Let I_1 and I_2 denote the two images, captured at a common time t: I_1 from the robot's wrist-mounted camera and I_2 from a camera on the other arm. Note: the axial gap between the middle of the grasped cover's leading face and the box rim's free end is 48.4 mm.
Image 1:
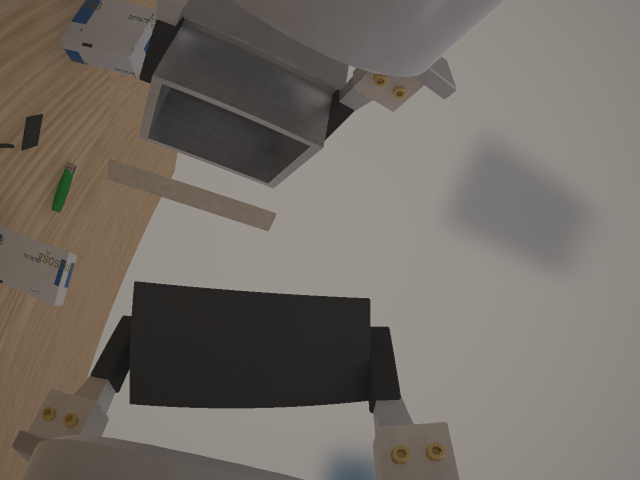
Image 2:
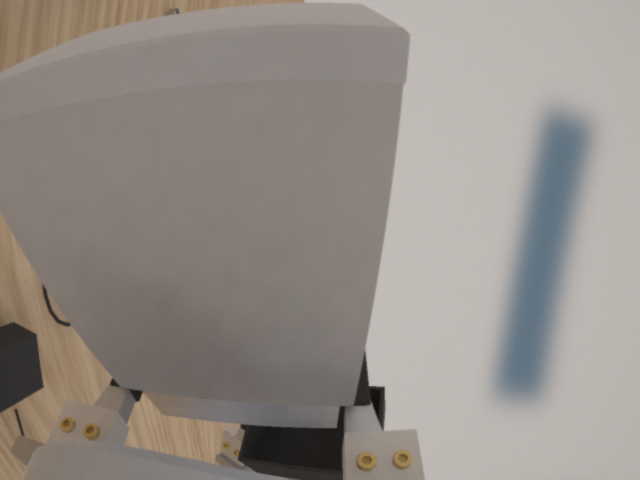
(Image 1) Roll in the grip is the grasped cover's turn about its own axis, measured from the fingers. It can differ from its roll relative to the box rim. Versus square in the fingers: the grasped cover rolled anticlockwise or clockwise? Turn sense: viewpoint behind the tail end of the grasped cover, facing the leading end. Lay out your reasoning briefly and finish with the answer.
Across its leading end, its midline runs from (141, 289) to (336, 303)
Square in the fingers, that would run from (152, 293) to (346, 300)
So it's rolled about 24° clockwise
=> clockwise

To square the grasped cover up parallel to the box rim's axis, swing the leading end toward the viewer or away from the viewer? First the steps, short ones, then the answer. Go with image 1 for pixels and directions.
If it were straight, the grasped cover would be seen about 81° from end-on
It's seen about 85° from end-on
Its tail end leans 85 - 81 = 4° away from the viewer, so its leading end points toward the viewer
=> away

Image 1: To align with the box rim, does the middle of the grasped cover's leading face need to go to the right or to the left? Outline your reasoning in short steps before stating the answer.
Leading end at (243, 298), box rim at (222, 140)
Gap along the axis ≈ 48.4 mm
Pushed straight on, it lands at (274, 161)
Its miss has a component of 56.0 px to the right
Scale that way ≈ 2.92 px/mm
Offset = 56.0 / 2.92 = 19.2 mm
=> left

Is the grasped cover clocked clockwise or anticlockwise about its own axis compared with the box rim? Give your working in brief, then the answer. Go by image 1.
Across its leading end, its midline runs from (141, 289) to (336, 303)
Matched to the box rim, that would run from (141, 288) to (330, 304)
So it's rolled about 8° anticlockwise
=> anticlockwise

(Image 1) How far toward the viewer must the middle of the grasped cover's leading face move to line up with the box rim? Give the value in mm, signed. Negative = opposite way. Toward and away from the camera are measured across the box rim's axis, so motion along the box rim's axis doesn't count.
4.2

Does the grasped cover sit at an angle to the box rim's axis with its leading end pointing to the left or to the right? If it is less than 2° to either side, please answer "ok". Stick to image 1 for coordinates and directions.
left
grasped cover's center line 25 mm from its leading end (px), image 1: (241, 380)
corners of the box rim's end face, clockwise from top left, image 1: (152, 75), (323, 147), (273, 188), (138, 137)
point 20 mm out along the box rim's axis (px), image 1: (205, 192)
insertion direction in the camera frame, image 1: [0.15, -0.93, 0.34]
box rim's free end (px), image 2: (252, 373)
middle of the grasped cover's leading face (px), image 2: (312, 425)
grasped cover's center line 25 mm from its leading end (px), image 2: (321, 440)
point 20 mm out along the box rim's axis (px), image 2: (259, 397)
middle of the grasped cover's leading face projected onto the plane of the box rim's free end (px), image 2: (310, 376)
